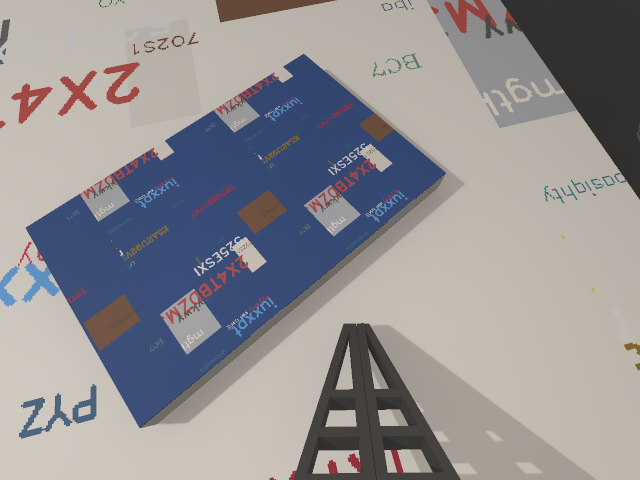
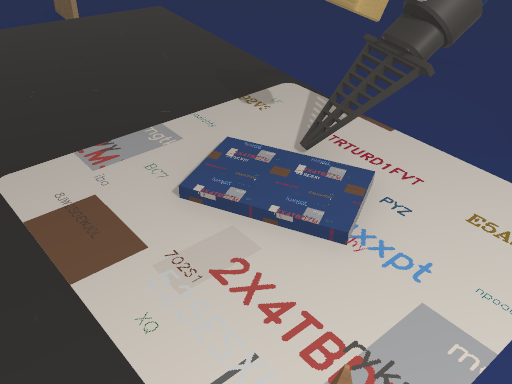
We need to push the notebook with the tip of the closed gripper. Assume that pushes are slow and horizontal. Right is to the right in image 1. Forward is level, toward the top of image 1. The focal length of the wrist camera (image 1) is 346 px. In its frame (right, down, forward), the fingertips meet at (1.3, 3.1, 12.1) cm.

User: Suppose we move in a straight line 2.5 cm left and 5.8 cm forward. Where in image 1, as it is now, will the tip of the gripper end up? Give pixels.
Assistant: (291, 185)

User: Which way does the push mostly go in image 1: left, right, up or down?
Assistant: up

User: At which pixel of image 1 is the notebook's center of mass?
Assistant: (243, 206)

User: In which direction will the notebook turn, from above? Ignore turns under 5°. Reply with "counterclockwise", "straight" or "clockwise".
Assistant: counterclockwise
